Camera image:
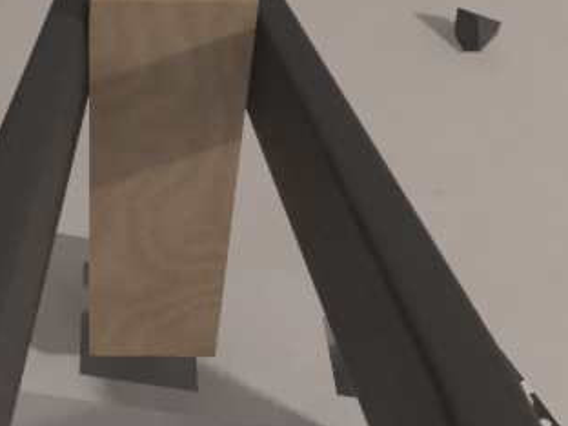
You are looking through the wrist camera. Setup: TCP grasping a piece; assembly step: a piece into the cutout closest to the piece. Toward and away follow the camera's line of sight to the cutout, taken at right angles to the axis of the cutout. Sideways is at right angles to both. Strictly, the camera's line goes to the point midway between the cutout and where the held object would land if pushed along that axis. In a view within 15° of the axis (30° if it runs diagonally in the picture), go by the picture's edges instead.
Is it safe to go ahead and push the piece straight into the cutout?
Not yet. Swing the piece's upper end 16 degrees right, pivoting on its tip. Then guide it straight in.
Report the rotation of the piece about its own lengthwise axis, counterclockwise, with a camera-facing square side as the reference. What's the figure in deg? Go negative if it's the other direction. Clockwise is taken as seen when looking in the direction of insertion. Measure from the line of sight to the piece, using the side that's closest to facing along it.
5
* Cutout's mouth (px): (138, 323)
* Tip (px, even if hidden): (149, 303)
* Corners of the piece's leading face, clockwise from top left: (96, 257), (199, 259), (209, 354), (94, 353)
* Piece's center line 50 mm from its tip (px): (158, 148)
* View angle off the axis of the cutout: 33 degrees
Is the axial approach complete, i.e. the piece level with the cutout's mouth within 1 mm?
No
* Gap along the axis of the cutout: 9.1 mm
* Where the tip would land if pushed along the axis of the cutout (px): (138, 323)
